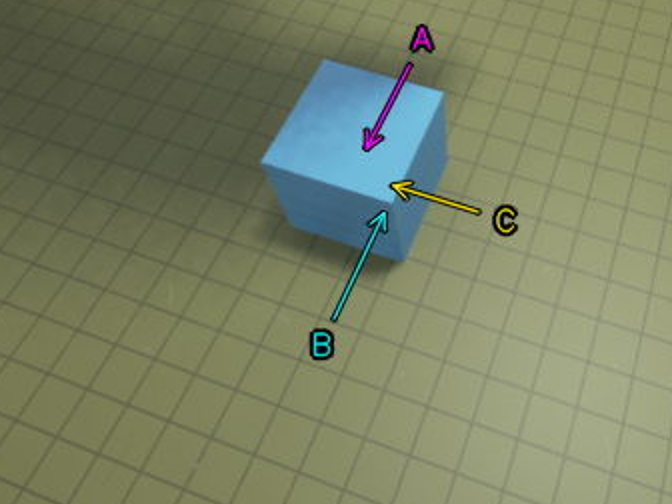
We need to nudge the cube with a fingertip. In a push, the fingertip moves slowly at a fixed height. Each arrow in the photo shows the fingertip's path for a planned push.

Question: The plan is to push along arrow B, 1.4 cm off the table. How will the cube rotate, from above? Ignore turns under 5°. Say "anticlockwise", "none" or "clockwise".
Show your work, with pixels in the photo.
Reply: The push goes from (333, 319) to (384, 213).
In the photo, it goes mostly up.
The center of mass is at (364, 161). Projected to the push's height, it's at (367, 175).
The push's line passes right of the center of mass.
Pushing up, right of the center of mass, turns it counterclockwise.
Answer: anticlockwise
